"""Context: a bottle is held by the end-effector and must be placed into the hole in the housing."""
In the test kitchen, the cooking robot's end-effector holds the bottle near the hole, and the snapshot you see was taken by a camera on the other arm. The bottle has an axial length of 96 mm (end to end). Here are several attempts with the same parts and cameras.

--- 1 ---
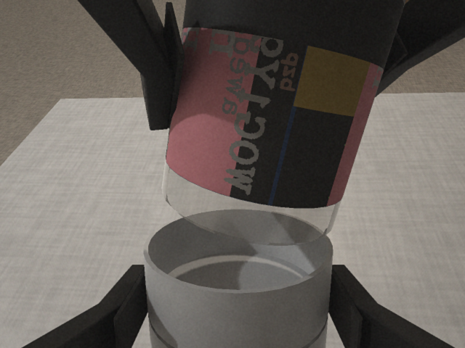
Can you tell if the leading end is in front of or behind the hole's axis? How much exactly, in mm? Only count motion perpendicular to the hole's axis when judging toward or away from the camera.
0 mm
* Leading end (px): (247, 203)
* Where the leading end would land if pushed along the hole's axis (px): (246, 239)

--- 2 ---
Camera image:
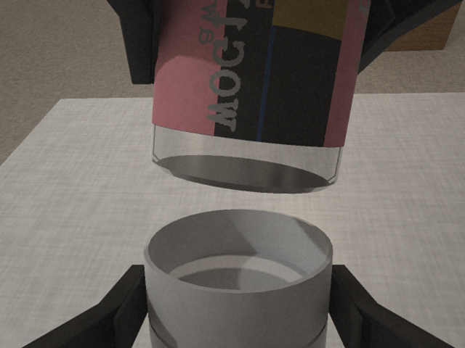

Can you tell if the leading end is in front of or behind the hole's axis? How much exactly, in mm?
In front, 5 mm
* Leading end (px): (243, 170)
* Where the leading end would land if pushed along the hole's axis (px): (242, 244)

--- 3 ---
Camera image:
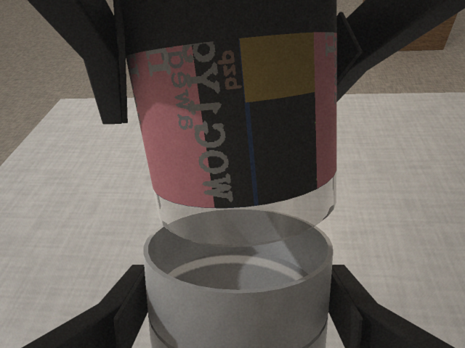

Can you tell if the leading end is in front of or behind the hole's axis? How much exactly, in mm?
In front, 2 mm
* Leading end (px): (246, 203)
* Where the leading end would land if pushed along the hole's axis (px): (246, 240)

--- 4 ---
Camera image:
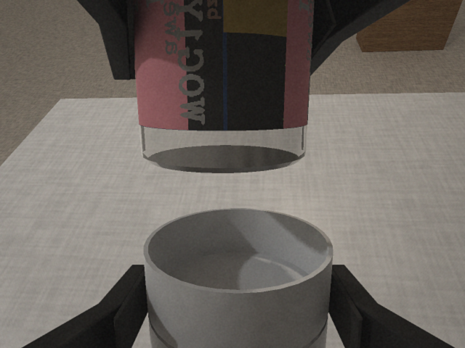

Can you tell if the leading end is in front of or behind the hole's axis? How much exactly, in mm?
Behind, 11 mm
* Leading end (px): (224, 156)
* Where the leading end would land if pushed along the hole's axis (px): (225, 226)

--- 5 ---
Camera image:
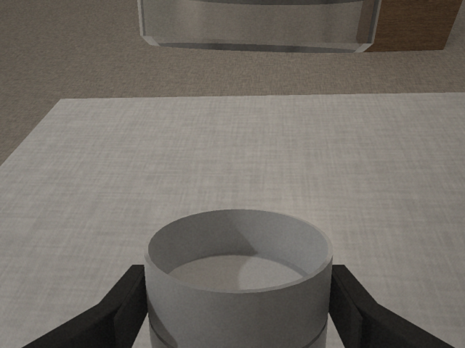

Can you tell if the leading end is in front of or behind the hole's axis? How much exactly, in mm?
In front, 14 mm
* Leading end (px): (255, 46)
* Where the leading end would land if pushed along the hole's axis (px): (252, 257)

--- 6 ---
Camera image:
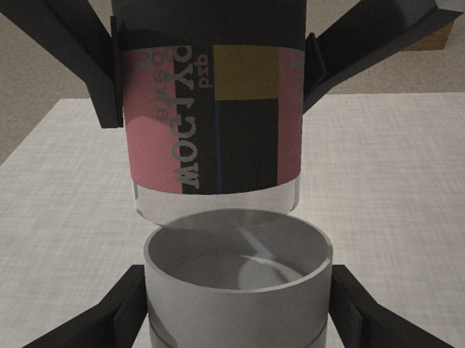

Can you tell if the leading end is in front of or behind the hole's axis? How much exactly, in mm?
Behind, 7 mm
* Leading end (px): (218, 200)
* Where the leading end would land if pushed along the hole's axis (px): (218, 231)

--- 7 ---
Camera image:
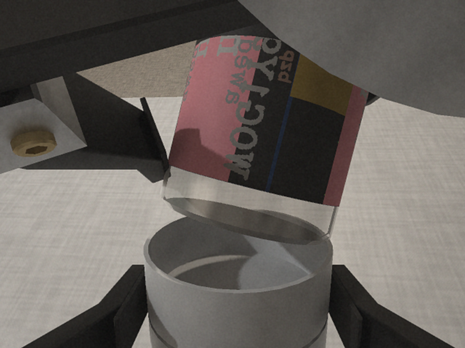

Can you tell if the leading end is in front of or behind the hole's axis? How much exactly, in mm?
In front, 2 mm
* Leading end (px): (243, 217)
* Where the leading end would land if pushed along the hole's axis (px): (243, 241)

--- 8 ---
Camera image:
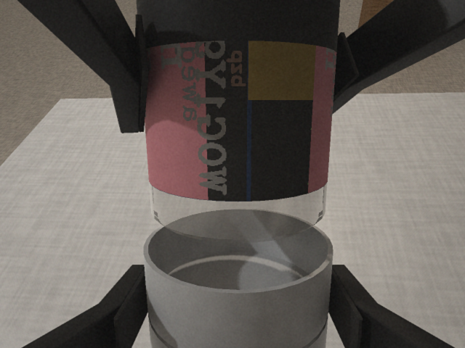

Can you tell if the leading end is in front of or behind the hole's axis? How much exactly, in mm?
0 mm
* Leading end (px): (238, 208)
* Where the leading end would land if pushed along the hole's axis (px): (238, 238)
